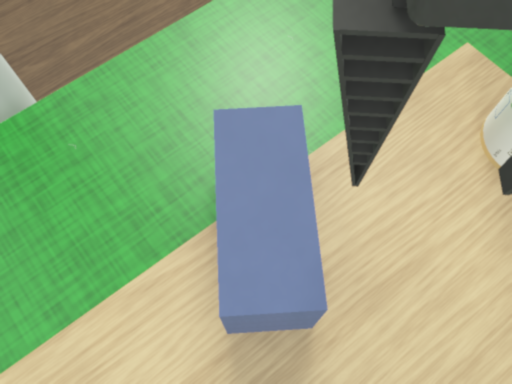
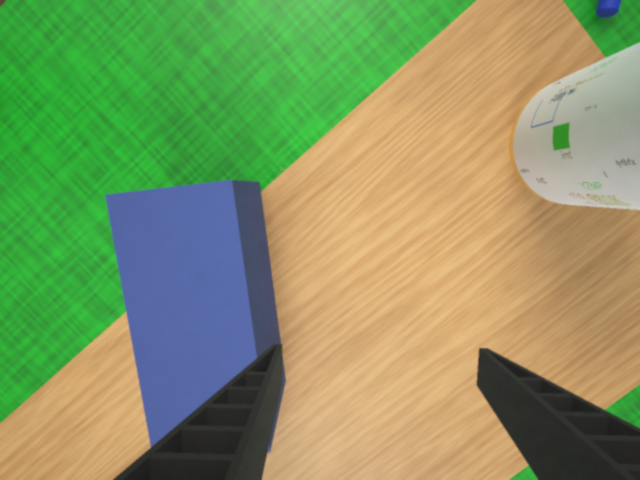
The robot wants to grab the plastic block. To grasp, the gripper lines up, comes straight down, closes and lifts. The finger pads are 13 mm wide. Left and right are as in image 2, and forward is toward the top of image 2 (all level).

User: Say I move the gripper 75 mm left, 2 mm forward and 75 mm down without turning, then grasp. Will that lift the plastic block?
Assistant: Yes

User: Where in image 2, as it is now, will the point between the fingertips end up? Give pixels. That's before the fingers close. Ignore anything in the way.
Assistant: [215, 296]

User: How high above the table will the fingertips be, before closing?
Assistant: 23 mm
